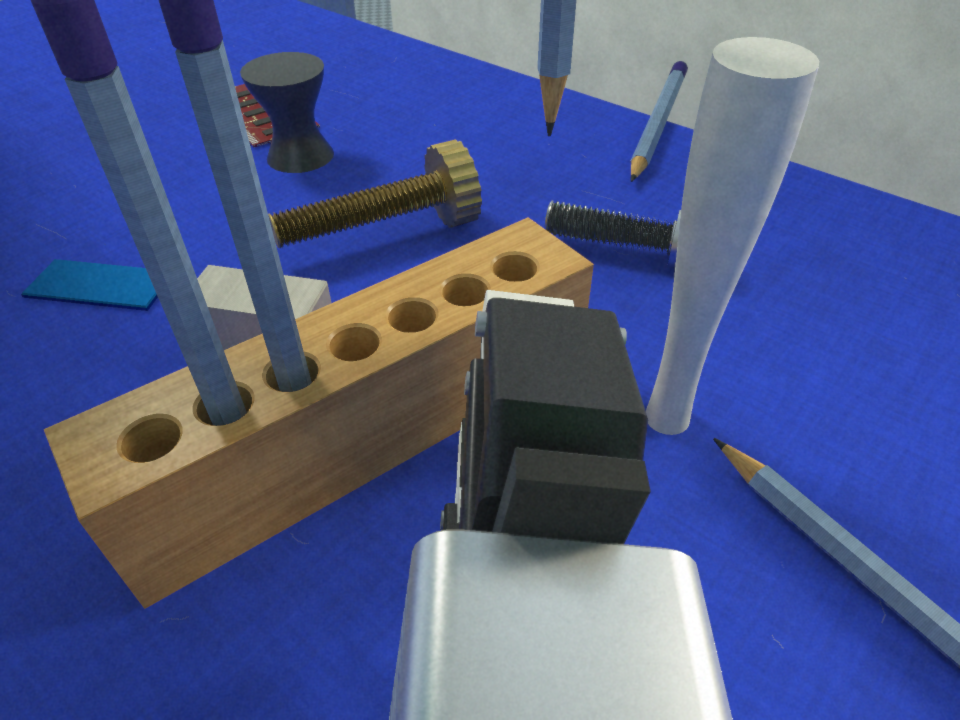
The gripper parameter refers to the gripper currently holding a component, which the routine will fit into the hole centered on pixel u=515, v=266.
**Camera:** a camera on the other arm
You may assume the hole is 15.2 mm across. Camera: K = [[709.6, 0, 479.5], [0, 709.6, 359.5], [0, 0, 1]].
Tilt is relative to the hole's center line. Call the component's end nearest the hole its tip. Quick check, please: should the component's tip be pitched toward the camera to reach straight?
No

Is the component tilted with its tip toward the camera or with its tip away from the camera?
It's tilted 2° with its tip toward the camera.

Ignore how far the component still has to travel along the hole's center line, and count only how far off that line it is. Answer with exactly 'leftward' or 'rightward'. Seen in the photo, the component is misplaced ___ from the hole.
rightward

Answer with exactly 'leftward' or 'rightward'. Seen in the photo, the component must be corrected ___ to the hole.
leftward

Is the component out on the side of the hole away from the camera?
Yes

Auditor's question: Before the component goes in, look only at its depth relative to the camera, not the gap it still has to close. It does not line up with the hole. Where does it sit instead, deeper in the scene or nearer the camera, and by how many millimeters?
Deeper in the scene, 3.2 mm

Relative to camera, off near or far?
Far
